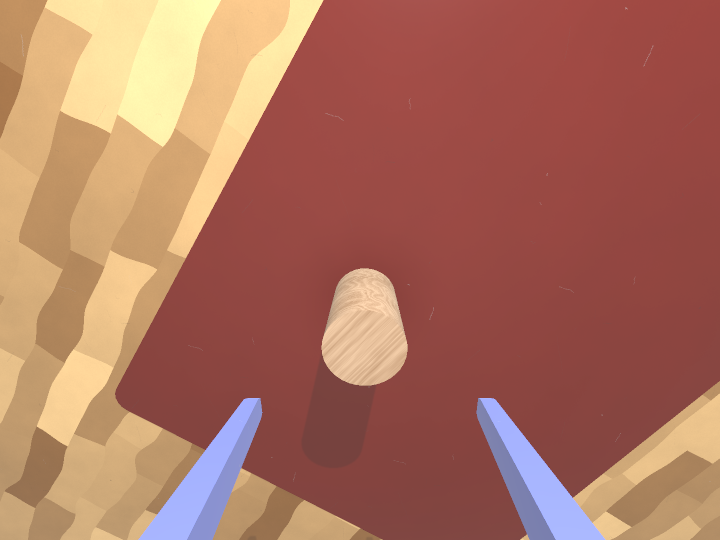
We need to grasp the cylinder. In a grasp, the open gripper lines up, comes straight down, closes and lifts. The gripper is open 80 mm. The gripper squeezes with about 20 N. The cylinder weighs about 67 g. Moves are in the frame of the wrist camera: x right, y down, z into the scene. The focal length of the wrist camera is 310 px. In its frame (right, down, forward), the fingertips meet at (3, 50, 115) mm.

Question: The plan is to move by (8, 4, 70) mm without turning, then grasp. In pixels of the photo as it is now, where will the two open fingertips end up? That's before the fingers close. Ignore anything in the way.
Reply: (312, 360) and (446, 359)

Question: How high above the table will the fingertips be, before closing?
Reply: 52 mm

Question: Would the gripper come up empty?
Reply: Yes.

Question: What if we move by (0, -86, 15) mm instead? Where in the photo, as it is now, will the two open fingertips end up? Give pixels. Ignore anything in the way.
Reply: (272, 186) and (463, 183)

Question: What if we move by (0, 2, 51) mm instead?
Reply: (291, 368) and (441, 367)

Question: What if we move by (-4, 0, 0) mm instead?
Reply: (250, 405) and (466, 405)

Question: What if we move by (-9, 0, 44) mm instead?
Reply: (270, 368) and (426, 367)

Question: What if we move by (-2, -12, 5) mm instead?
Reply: (261, 369) and (467, 368)

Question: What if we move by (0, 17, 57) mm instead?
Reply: (293, 391) and (438, 391)

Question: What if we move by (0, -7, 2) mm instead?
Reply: (263, 385) and (474, 384)

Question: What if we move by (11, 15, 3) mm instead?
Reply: (294, 441) and (504, 441)
